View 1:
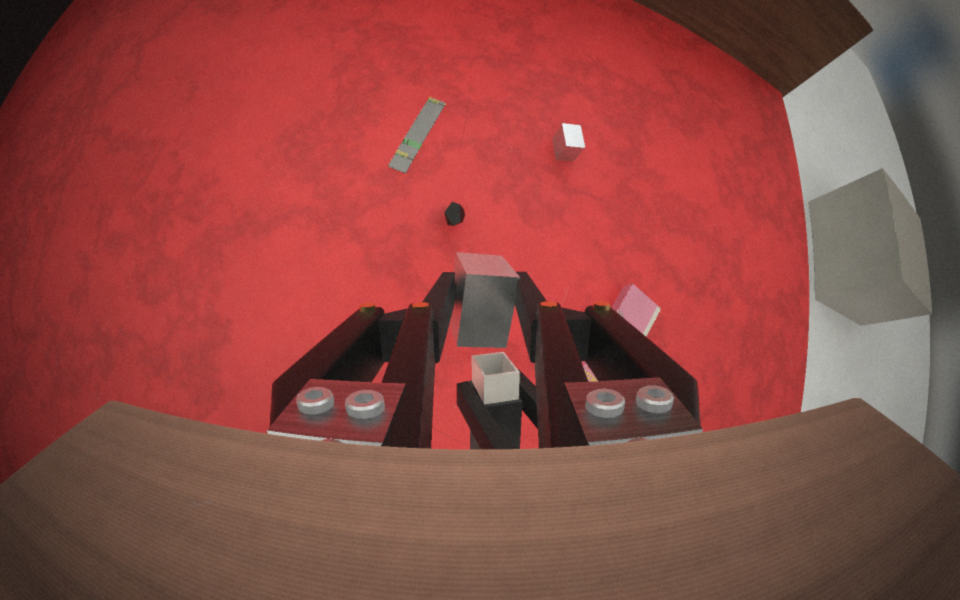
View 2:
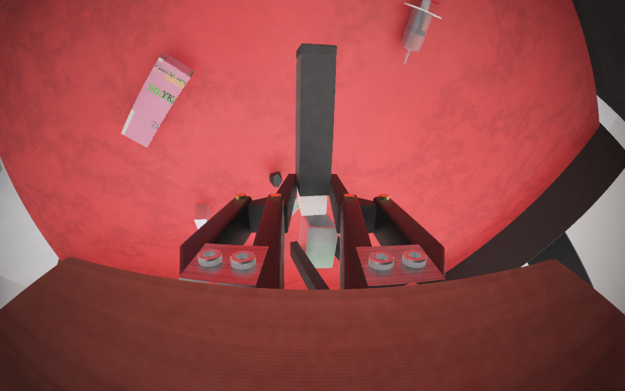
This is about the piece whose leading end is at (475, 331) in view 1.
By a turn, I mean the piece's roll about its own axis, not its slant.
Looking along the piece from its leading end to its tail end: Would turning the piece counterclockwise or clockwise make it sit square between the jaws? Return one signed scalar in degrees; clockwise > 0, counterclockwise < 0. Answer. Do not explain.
-12
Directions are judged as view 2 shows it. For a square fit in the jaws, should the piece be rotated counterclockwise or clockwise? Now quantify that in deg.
12 degrees counterclockwise
